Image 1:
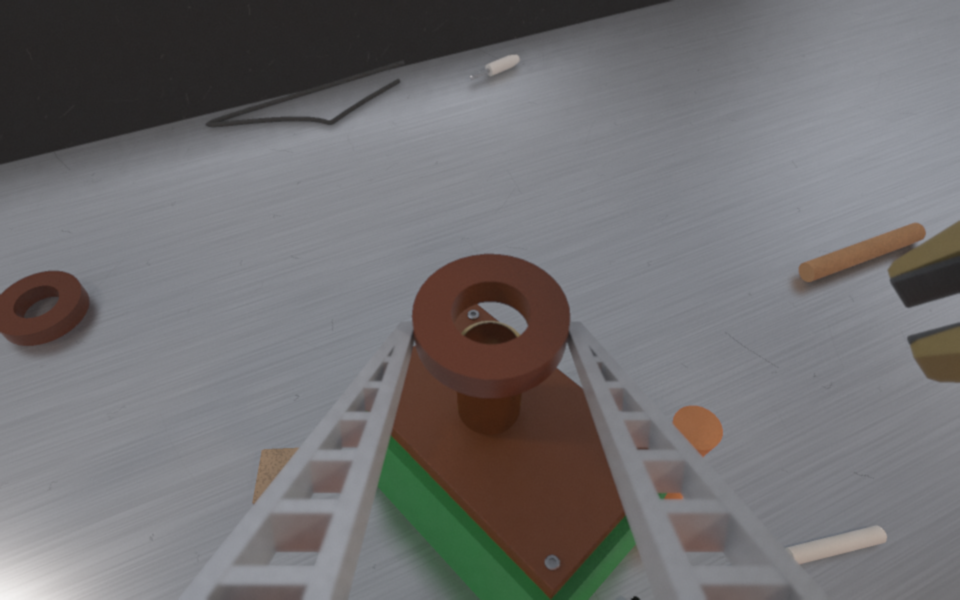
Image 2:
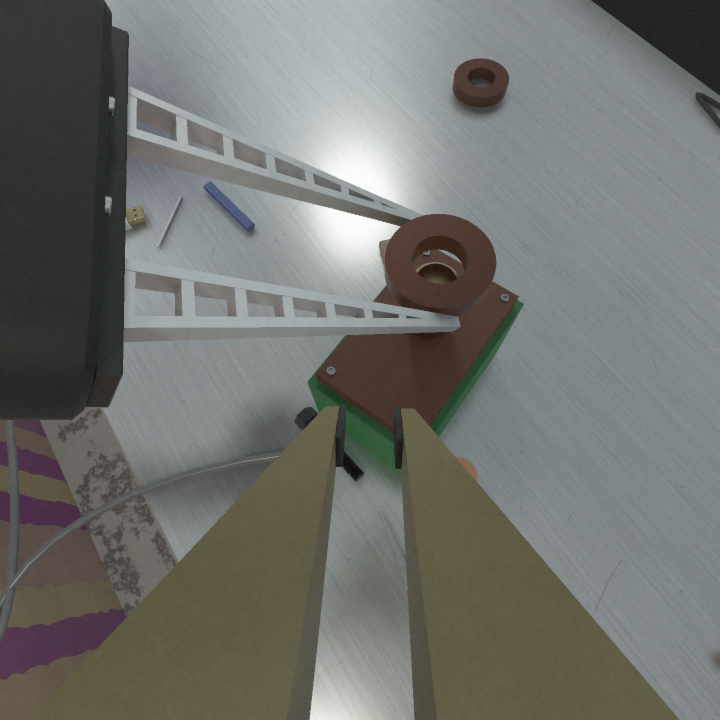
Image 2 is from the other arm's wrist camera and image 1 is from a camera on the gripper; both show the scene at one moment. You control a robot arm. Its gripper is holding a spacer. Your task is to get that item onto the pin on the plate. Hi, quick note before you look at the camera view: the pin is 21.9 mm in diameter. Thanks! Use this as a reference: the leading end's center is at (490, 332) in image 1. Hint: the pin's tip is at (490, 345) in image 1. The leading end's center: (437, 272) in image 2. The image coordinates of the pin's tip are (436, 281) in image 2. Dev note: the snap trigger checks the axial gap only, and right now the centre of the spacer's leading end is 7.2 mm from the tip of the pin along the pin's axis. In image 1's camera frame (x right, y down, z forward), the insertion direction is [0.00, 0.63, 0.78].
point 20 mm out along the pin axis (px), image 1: (491, 304)
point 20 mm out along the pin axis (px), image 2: (441, 254)
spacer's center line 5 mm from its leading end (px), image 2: (438, 265)
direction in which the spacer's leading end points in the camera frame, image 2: [0.03, 0.38, 0.93]
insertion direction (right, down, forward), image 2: [0.03, 0.38, 0.93]
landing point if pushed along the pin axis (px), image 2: (435, 281)
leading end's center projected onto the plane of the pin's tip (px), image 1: (490, 346)
